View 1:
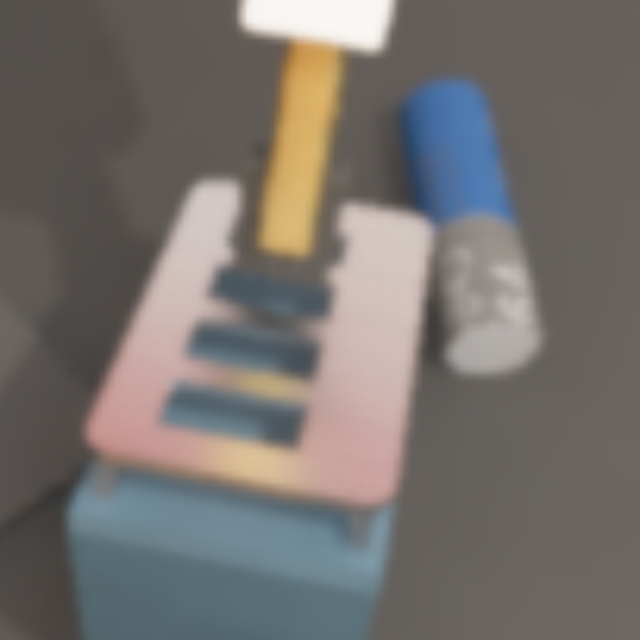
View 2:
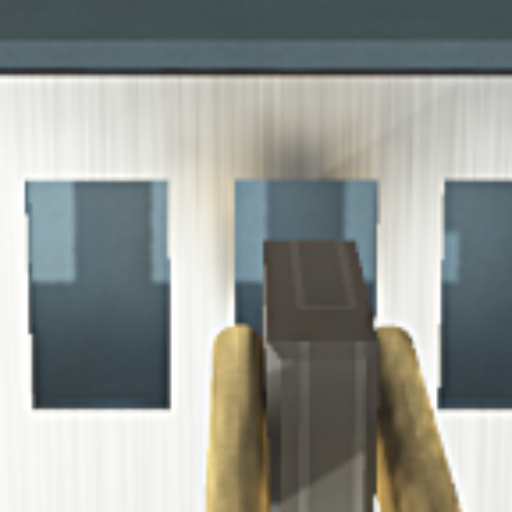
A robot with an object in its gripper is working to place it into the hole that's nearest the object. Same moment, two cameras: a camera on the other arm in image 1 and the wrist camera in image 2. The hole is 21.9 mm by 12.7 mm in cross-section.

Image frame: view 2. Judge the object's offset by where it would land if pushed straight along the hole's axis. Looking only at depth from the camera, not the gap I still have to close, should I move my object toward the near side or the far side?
Toward the near side.
